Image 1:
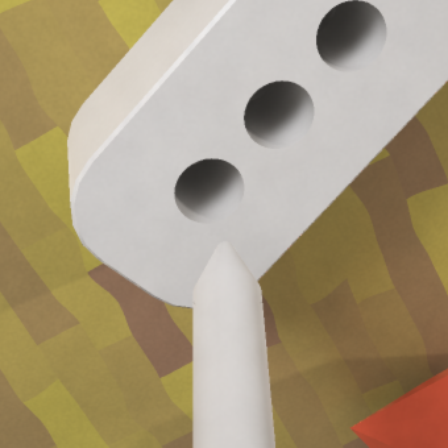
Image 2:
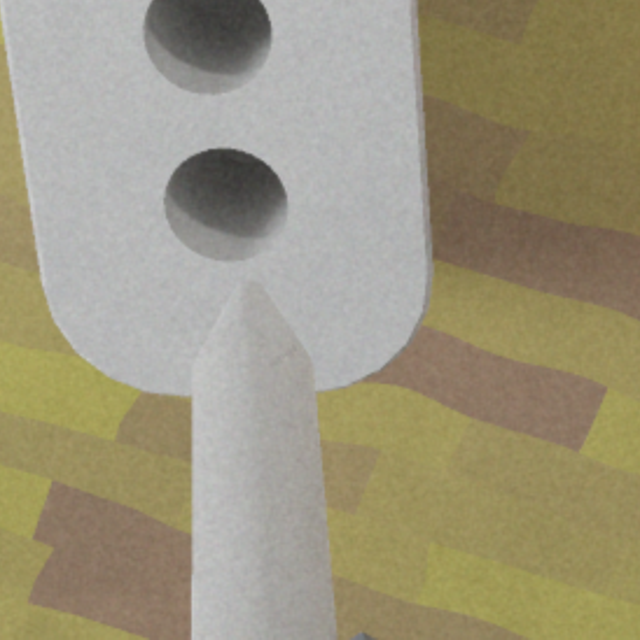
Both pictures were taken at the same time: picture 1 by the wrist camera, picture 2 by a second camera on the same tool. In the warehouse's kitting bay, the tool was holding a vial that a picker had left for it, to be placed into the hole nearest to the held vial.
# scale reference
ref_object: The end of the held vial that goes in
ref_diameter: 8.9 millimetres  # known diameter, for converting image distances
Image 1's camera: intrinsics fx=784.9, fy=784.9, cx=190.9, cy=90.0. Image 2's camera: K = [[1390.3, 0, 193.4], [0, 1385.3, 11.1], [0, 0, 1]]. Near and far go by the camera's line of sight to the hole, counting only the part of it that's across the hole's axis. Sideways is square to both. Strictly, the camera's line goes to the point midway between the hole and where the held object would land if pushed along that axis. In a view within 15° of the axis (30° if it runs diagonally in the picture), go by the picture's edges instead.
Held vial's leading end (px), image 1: (225, 247)
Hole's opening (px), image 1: (209, 191)
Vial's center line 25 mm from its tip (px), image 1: (232, 414)
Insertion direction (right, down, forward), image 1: [-0.17, -0.31, 0.93]
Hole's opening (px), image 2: (225, 205)
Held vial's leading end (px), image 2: (249, 289)
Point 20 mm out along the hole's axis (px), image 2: (196, 326)
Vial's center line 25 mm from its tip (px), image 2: (262, 584)
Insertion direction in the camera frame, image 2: [0.12, -0.30, 0.95]
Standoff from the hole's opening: 10.2 mm
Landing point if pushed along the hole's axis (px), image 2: (259, 231)
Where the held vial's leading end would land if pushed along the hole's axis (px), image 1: (211, 213)
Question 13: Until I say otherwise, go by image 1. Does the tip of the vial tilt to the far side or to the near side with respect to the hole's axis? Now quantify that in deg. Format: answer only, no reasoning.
Near side, 13°
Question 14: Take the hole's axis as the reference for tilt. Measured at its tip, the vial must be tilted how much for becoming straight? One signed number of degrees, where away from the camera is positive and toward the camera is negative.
+13°
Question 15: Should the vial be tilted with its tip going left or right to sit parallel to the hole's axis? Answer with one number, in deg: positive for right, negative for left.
-15
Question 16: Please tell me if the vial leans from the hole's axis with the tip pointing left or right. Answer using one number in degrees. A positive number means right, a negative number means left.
15
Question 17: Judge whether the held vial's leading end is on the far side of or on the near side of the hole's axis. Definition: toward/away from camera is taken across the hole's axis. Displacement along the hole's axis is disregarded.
Far side
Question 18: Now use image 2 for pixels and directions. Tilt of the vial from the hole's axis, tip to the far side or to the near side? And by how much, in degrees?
Near side, 17°
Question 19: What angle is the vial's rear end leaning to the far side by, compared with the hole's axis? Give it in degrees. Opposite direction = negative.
17
